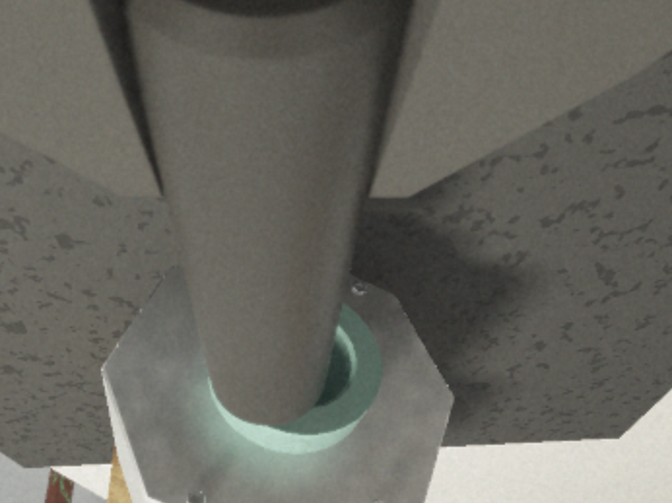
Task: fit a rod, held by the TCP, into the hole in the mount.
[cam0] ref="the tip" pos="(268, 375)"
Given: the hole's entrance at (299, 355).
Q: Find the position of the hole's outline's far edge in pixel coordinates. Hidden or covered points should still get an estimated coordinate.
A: (314, 313)
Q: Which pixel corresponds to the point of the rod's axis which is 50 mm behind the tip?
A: (266, 236)
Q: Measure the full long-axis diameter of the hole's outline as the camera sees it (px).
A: 111 px
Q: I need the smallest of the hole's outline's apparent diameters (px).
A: 92 px
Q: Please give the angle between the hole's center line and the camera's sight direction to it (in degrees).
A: 34°
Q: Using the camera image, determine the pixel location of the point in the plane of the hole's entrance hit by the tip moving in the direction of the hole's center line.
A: (265, 382)
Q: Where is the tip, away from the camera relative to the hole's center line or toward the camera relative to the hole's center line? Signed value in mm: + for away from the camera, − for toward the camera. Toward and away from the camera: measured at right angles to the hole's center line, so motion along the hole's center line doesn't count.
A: -10.9
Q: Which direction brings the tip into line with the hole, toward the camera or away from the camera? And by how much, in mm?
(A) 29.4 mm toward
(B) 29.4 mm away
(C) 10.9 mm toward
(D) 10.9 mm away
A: D
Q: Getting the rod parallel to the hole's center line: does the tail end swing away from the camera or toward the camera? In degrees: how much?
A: Away, 8°
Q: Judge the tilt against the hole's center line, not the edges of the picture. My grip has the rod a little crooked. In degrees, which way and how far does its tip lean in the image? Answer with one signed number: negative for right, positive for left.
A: -8°
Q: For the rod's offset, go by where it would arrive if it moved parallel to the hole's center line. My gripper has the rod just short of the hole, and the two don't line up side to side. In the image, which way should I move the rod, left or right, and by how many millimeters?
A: Right, 5.4 mm
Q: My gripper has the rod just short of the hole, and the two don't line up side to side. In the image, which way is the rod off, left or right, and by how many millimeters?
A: Left, 5.4 mm
